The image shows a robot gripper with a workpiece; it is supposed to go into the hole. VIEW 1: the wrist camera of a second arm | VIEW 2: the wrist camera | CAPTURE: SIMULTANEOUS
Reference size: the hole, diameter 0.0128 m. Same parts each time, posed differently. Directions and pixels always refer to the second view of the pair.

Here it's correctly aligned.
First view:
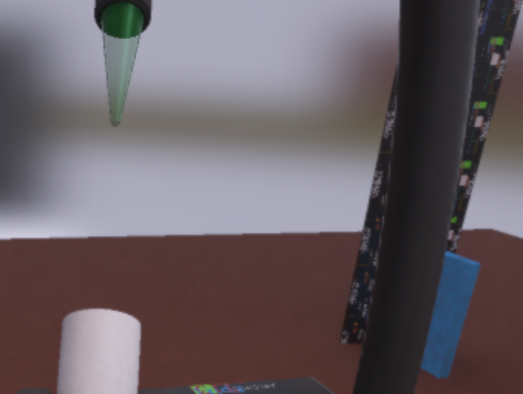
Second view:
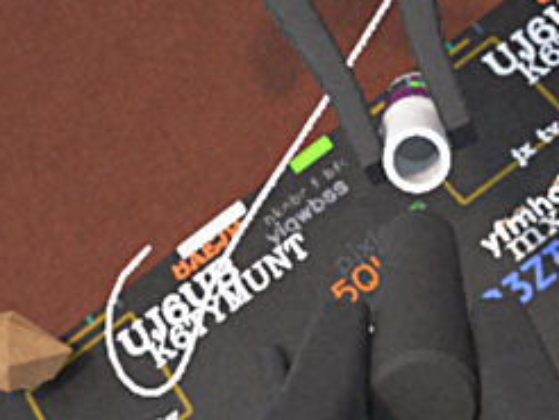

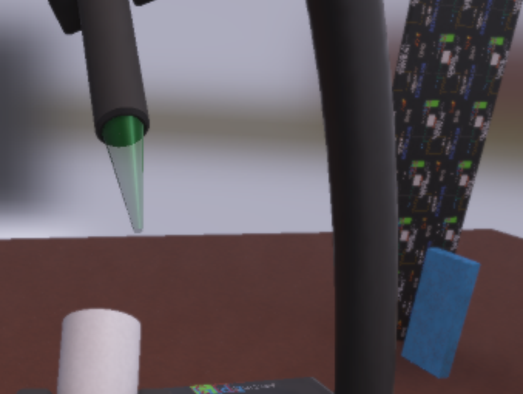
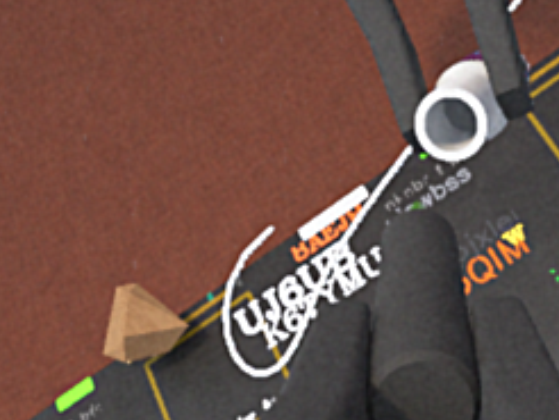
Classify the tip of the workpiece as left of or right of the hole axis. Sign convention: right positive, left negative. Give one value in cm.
-0.24
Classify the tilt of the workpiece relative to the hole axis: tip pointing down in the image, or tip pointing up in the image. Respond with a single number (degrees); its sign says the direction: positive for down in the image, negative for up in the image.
-0.2
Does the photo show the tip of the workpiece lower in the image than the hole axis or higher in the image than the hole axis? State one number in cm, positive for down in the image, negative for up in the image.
+1.25
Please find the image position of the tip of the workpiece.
x=418, y=206
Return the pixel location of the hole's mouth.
x=450, y=124
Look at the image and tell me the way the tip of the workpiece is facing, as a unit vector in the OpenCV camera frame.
[-0.02, -0.35, 0.94]

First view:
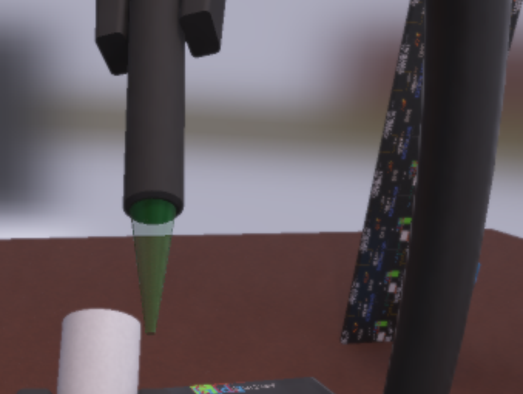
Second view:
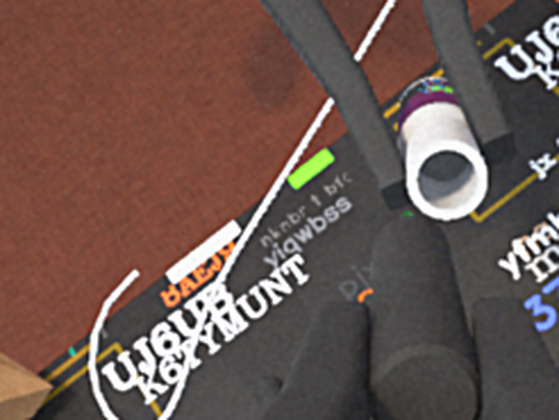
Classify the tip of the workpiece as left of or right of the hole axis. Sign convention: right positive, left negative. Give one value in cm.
-0.82
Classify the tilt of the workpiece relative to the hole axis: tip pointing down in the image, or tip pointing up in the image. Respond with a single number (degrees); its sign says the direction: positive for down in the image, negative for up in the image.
+1.1
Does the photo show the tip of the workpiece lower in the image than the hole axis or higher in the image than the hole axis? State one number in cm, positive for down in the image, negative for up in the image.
+0.75
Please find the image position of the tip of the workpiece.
x=407, y=216
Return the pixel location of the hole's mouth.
x=447, y=179
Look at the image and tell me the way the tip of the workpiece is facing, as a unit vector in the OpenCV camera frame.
[-0.04, -0.33, 0.94]

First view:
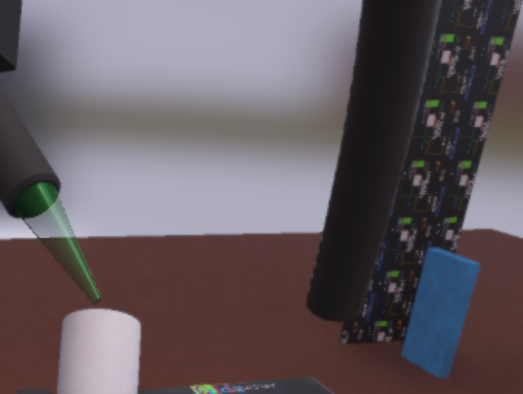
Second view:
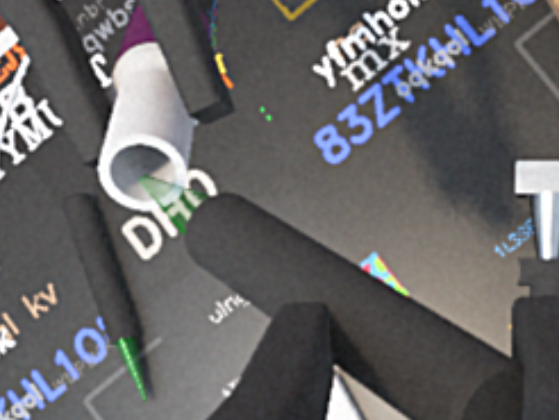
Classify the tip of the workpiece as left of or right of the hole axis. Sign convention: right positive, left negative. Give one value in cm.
+0.04
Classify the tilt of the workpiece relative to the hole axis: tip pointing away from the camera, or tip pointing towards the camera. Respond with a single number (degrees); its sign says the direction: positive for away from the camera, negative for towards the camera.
+18.0
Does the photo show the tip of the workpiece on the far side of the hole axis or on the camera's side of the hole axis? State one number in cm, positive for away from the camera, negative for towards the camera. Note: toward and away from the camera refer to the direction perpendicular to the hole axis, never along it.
-0.14
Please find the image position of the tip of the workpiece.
x=144, y=180
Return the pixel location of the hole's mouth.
x=143, y=173
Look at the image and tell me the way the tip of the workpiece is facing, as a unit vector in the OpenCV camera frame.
[-0.62, -0.39, 0.68]
